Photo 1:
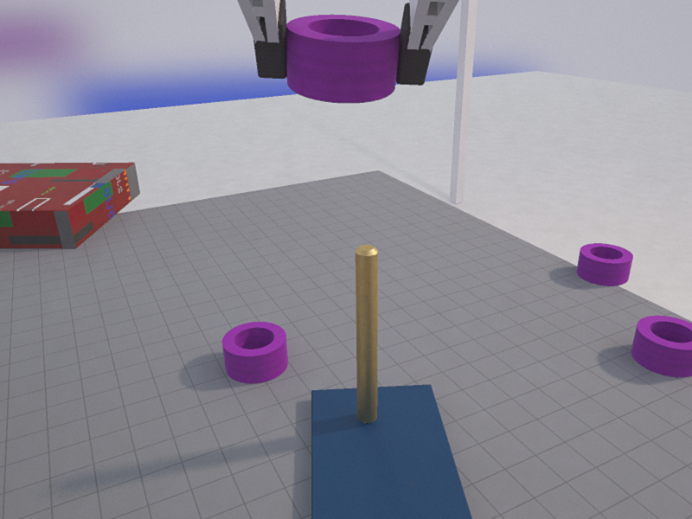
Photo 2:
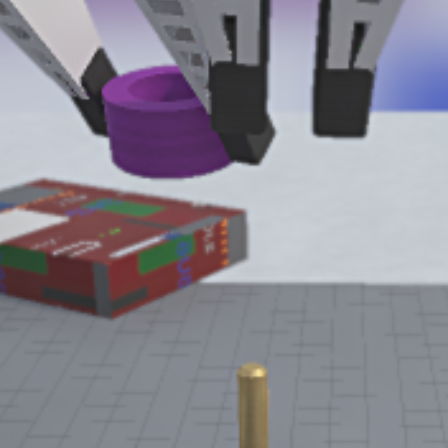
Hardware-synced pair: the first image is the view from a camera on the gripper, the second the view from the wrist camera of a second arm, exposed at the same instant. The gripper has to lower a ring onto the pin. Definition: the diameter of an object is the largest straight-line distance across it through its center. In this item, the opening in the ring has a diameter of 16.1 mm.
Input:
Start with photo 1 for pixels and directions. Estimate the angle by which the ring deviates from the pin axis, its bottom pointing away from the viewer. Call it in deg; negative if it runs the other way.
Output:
10

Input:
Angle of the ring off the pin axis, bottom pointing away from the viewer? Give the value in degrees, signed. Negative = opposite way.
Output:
10

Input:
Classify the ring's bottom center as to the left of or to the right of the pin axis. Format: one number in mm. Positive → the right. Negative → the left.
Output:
-6

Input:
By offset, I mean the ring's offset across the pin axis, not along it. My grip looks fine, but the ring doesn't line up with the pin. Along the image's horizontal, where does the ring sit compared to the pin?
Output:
To the left of it.

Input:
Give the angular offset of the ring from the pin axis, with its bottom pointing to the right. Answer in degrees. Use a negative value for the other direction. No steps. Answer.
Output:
-4

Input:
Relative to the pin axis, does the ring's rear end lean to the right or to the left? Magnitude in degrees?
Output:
Right, 4 degrees

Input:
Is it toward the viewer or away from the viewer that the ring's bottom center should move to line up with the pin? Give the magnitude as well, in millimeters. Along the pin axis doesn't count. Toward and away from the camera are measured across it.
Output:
Away, 16 mm

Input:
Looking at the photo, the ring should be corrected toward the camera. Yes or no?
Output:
No
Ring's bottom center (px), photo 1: [341, 85]
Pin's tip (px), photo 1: [366, 247]
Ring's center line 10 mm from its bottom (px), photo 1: [343, 41]
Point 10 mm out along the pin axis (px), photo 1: [366, 215]
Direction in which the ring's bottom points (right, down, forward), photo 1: [-0.05, 0.82, 0.57]
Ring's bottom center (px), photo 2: [176, 153]
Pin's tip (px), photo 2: [252, 366]
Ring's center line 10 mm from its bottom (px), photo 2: [171, 102]
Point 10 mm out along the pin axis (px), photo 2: [251, 324]
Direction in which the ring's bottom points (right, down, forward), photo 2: [0.03, 0.78, 0.62]
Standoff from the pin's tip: 49 mm
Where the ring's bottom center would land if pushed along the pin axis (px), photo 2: [189, 385]
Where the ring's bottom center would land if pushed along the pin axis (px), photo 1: [345, 270]
